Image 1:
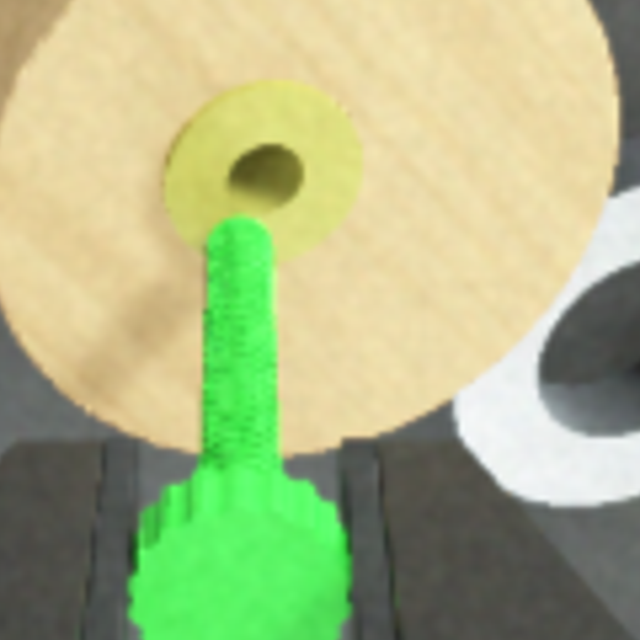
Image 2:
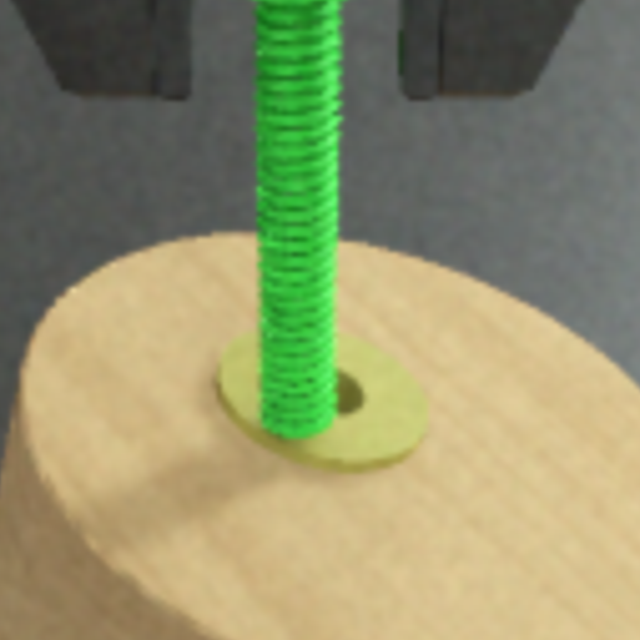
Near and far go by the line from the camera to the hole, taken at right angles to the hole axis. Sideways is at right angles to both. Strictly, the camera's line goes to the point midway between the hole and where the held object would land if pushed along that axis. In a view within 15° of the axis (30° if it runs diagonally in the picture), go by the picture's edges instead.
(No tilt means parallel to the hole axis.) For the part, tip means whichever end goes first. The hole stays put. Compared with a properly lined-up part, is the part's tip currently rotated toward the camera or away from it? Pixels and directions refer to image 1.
The tip is rotated 6.1° away from the camera.
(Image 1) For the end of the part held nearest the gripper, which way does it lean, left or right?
left
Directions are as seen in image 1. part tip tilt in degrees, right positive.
12.7
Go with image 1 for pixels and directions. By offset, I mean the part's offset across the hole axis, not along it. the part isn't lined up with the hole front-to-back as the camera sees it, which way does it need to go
forward, toward the camera
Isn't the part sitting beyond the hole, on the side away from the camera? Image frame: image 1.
Yes
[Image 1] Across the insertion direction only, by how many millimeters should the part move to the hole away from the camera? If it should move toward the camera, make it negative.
-4 mm
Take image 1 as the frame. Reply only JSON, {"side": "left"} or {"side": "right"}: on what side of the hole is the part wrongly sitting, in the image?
{"side": "left"}
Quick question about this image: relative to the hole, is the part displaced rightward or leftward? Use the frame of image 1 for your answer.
It's displaced leftward.
